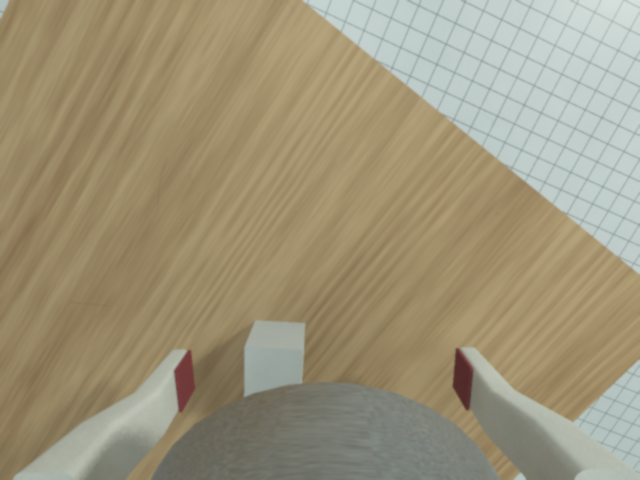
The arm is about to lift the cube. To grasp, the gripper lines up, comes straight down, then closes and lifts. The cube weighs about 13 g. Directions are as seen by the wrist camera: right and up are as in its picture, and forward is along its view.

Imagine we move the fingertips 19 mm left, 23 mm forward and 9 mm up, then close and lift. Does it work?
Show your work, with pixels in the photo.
Open fingertips: (170, 331) and (394, 329)
Their height above the table: 9 mm
Way in: clear.
The fingers overlap it by 15 mm from their tips.
Width at the pads: 24 mm
Once gripped, the pads press on it head-on.
Weight: about 13 g
Center of mass: (276, 358), 10 mm horizontally from the middle of where it's gripped
The pads can hold that.
Answer: Yes.

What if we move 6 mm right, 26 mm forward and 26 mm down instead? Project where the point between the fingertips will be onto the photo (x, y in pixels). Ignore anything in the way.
(335, 403)

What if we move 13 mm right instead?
(357, 369)

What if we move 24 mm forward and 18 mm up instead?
(322, 311)

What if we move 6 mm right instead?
(337, 368)
